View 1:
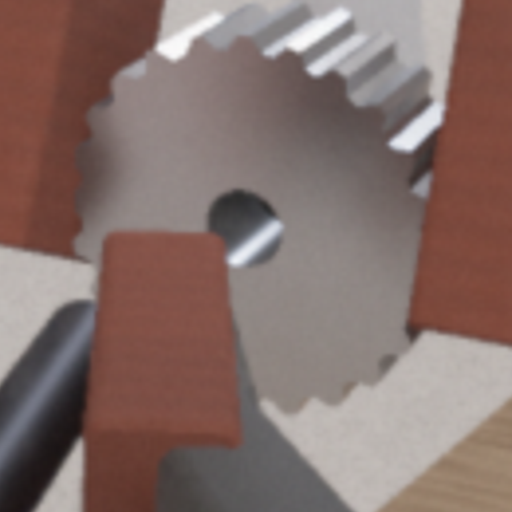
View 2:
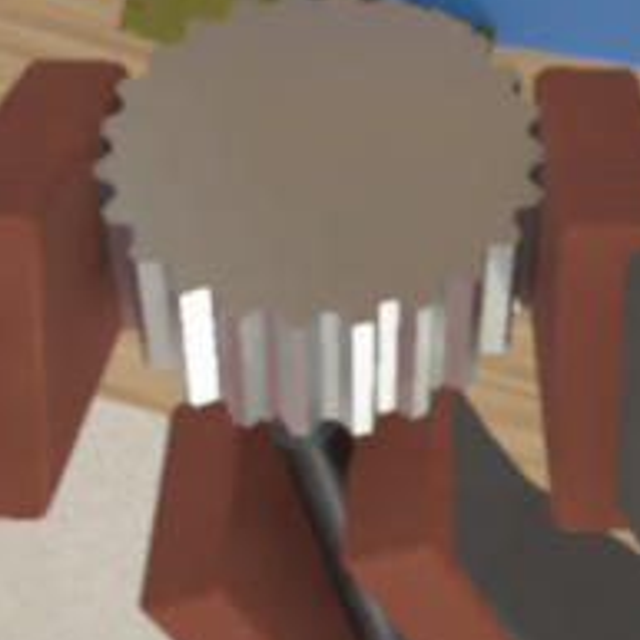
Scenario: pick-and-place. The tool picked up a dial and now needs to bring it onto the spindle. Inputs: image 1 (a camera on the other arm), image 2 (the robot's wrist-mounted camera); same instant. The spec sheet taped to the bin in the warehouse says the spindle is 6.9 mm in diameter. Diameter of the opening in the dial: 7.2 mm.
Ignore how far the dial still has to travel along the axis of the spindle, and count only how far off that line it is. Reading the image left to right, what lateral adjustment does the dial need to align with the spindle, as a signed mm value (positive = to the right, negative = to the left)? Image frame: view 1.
-7.5 mm

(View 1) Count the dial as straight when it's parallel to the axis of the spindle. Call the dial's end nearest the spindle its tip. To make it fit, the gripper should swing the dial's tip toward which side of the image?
Right

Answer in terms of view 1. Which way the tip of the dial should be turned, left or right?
It should be turned to the right.

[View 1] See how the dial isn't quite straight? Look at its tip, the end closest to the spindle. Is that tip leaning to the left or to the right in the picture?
Left

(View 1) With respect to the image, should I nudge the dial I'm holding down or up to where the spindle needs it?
down

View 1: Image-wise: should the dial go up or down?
Down

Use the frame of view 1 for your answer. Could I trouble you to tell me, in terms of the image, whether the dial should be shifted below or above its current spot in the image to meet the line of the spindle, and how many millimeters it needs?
Below, 1.2 mm

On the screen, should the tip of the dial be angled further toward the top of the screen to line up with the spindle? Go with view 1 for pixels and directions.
Yes

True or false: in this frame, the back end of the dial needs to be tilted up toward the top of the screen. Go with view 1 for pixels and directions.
False

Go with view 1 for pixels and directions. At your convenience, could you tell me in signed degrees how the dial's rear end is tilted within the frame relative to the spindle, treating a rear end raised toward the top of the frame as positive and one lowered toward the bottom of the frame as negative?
+2°
